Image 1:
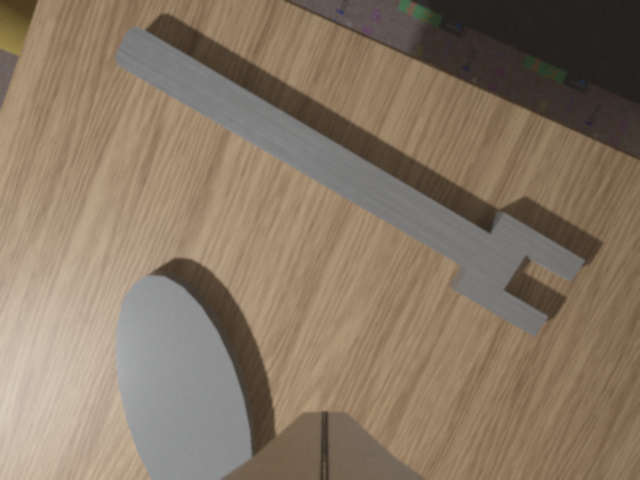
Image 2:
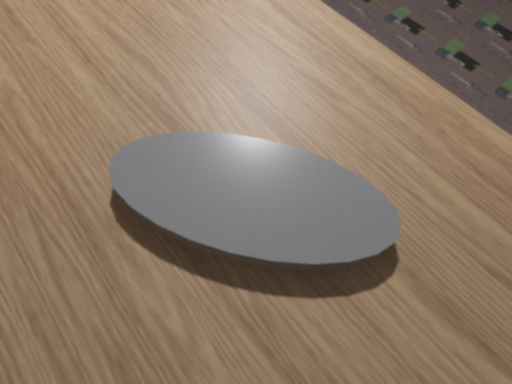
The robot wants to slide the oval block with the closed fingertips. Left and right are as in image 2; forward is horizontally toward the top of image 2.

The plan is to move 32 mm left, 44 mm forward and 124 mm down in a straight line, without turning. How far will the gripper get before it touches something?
All the way
